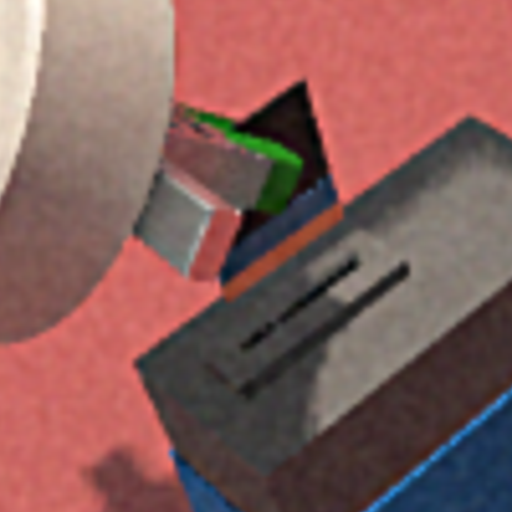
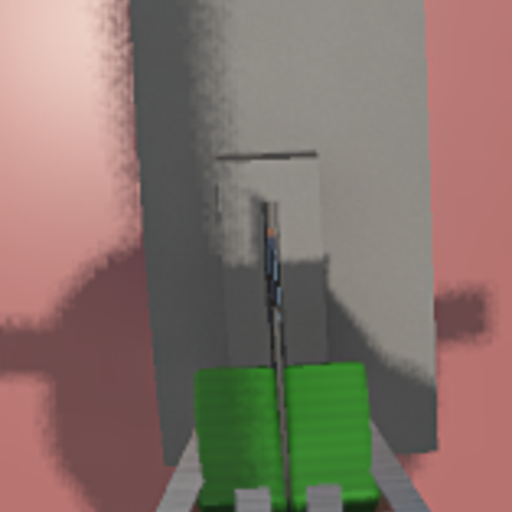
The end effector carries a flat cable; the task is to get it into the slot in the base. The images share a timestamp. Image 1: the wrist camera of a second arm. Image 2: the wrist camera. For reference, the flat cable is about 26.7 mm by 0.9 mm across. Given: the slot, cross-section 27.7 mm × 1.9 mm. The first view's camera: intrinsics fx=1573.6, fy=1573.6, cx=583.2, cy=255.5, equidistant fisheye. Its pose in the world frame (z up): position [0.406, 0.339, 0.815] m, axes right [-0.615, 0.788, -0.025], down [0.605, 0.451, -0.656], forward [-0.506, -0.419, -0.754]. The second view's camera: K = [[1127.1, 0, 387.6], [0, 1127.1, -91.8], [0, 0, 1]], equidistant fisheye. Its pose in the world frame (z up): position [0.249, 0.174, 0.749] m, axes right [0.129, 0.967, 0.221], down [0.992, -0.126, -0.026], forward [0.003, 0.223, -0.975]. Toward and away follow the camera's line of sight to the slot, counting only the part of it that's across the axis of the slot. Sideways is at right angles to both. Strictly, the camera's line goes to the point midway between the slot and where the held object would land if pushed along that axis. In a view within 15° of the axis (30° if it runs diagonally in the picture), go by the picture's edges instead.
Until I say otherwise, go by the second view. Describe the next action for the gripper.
It's lined up and straight, so guide it straight in.

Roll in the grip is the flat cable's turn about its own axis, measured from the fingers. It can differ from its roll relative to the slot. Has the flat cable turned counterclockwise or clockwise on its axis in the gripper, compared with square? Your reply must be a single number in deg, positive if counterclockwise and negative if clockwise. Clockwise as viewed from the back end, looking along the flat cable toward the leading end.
0

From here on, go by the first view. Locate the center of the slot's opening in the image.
(301, 304)

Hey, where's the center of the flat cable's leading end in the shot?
(285, 258)

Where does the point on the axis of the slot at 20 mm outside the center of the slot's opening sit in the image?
(274, 224)

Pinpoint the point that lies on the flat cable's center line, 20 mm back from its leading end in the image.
(258, 173)

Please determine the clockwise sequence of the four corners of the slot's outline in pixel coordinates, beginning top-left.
(239, 346), (355, 259), (361, 263), (245, 351)

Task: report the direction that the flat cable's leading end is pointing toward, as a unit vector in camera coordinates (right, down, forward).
[0.10, 0.71, 0.70]

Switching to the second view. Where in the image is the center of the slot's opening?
(274, 298)

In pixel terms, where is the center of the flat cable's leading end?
(276, 326)

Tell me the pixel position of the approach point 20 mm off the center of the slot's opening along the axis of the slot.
(278, 349)

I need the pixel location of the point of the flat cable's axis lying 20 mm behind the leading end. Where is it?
(280, 386)

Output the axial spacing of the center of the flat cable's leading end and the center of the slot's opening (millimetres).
11.8

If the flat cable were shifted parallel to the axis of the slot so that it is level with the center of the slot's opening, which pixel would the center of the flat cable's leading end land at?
(274, 298)

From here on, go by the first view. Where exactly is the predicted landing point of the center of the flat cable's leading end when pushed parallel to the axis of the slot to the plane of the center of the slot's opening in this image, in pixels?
(301, 304)
